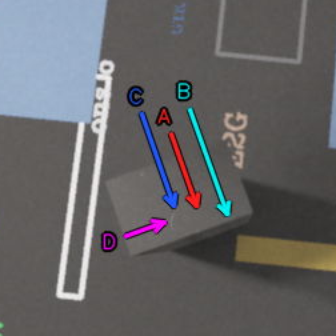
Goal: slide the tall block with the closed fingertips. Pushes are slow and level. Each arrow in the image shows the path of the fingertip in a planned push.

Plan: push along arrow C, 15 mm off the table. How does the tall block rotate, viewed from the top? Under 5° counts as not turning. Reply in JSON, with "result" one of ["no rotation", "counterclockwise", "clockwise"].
{"result": "counterclockwise"}
